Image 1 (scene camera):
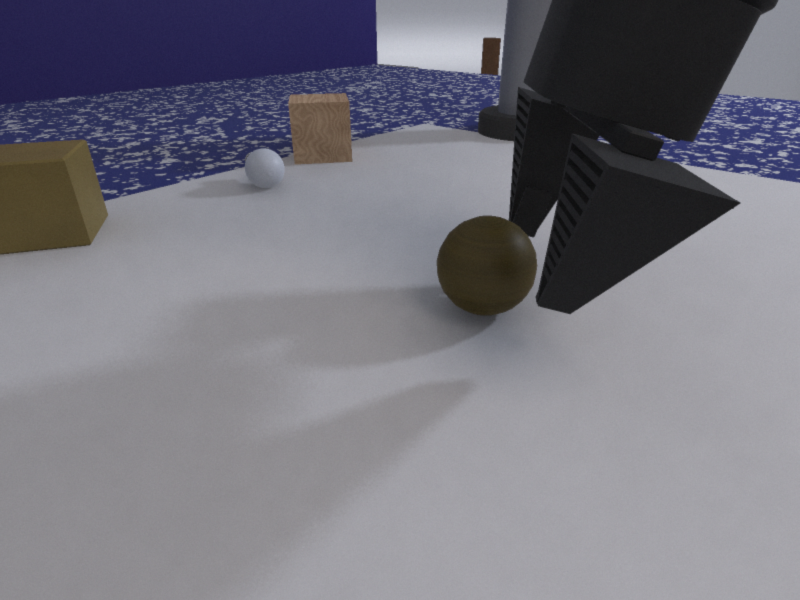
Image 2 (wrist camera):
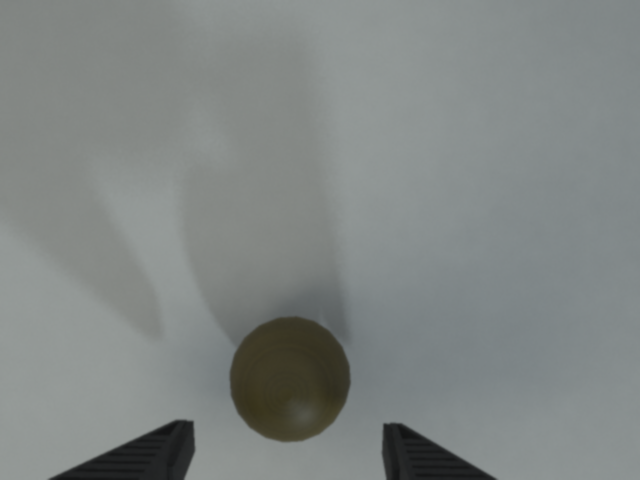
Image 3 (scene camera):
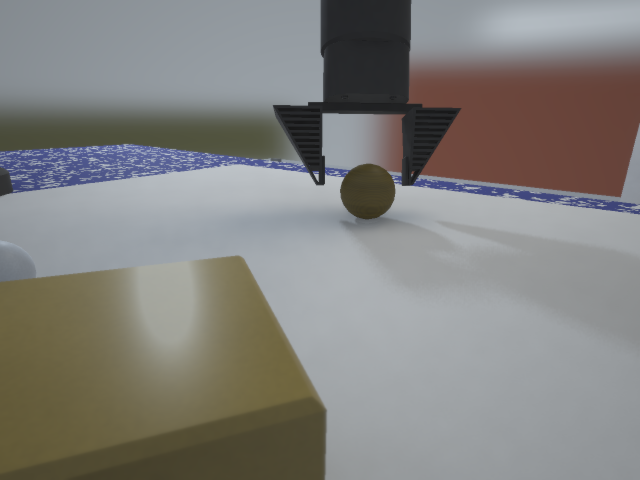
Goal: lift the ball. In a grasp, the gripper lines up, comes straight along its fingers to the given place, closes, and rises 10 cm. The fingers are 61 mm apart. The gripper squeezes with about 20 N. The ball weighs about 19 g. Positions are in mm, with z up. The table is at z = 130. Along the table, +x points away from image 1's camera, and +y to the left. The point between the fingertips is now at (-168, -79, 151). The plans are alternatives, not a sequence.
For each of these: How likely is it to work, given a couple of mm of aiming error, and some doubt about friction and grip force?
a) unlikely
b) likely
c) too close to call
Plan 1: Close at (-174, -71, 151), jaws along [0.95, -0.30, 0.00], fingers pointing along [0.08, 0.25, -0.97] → c
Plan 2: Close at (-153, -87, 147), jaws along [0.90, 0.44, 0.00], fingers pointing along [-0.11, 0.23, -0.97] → a
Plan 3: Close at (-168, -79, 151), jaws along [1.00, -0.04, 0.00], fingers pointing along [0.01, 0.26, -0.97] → a
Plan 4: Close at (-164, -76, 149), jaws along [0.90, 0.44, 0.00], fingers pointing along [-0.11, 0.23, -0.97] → a
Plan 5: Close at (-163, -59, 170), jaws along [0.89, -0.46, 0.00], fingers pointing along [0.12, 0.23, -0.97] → a
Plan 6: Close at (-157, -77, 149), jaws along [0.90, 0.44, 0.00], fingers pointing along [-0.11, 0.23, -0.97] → a
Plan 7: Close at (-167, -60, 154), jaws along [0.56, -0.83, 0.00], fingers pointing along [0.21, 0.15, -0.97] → b
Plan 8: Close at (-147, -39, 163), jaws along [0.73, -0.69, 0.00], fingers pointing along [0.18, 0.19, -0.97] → a
